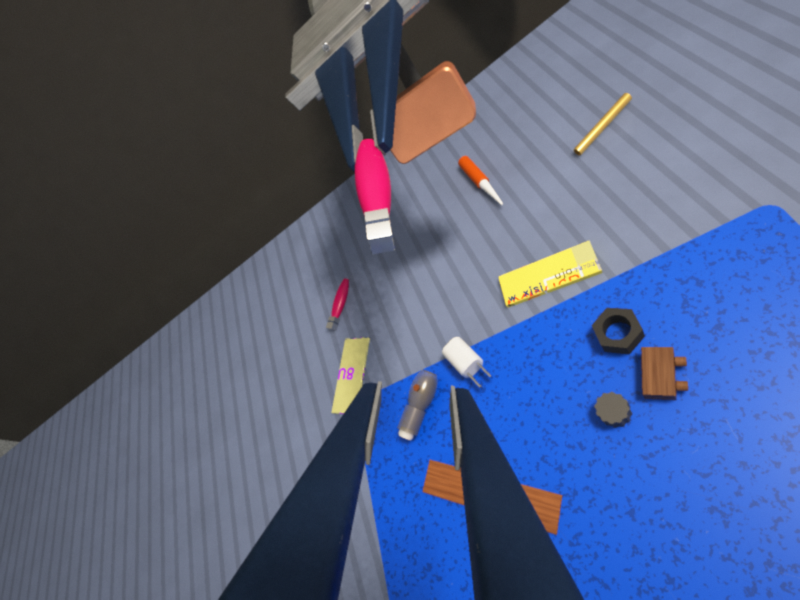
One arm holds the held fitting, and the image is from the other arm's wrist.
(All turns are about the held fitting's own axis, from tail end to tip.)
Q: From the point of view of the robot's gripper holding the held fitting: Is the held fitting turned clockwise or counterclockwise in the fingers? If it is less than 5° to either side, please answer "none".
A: counterclockwise
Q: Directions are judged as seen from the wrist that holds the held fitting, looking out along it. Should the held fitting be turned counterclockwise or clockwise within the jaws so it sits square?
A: clockwise
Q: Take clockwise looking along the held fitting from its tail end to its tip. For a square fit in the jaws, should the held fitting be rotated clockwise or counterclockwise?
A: clockwise
